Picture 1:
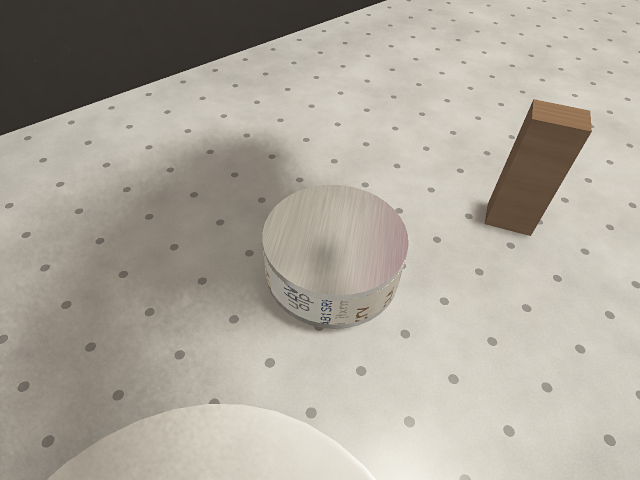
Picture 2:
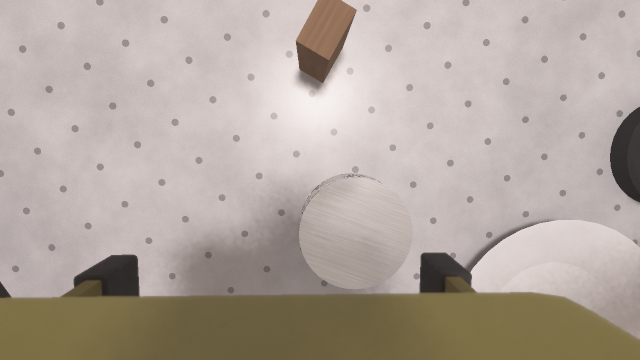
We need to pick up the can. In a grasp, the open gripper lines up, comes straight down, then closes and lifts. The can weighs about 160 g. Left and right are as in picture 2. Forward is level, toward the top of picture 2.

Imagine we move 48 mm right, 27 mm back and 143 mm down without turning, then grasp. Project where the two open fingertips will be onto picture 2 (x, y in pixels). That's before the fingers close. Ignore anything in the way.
[291, 242] and [425, 241]

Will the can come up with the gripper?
Yes
